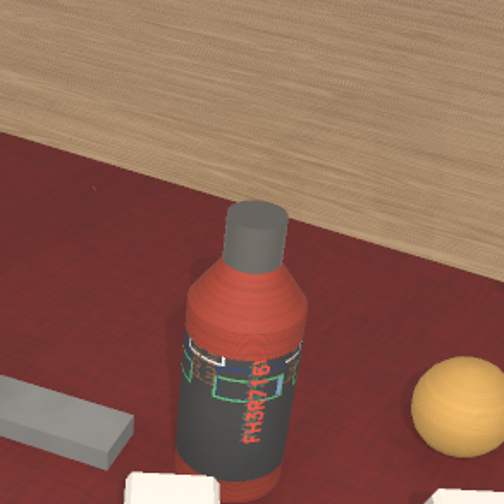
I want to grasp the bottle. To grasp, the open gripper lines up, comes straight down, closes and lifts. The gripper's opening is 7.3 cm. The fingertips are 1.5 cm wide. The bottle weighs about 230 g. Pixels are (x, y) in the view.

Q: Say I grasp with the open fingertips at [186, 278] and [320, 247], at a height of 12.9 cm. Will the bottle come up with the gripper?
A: Yes
